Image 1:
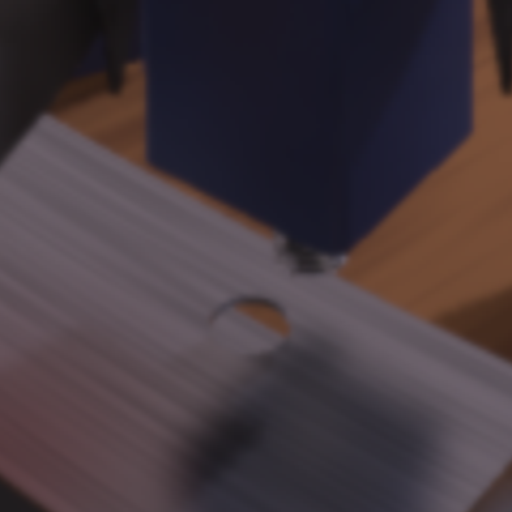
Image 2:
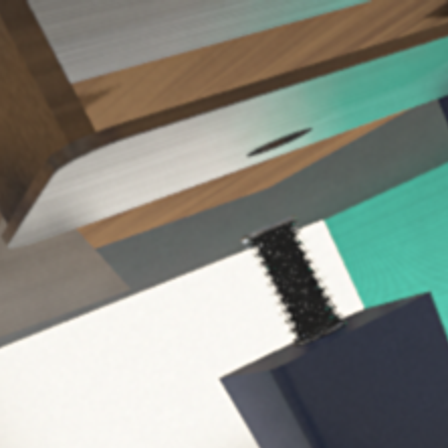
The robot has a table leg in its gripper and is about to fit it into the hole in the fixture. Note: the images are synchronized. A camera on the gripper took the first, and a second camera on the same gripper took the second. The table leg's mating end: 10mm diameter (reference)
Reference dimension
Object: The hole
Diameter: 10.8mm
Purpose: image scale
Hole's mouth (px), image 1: [249, 324]
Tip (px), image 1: [310, 253]
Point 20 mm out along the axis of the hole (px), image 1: [245, 215]
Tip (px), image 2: [268, 226]
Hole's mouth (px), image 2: [279, 142]
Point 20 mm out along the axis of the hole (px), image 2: [338, 267]
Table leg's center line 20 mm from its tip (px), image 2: [324, 342]
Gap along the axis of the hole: 10.2 mm
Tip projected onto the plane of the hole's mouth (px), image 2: [238, 163]
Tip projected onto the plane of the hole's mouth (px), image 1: [310, 307]
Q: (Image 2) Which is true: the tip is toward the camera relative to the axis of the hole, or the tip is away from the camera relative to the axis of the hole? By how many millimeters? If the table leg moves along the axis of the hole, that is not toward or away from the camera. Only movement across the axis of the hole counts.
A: Away, 5.0 mm
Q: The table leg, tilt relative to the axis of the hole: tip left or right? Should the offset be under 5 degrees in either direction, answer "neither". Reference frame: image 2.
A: neither
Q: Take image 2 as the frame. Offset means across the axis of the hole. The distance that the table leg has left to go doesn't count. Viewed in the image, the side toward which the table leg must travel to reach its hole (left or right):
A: Right
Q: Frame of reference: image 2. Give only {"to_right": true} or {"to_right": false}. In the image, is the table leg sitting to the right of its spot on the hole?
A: {"to_right": false}
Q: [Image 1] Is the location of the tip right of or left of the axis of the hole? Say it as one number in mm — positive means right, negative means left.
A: 8.1
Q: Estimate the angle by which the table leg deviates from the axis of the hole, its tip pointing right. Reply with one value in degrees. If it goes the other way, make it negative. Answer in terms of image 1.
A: 0
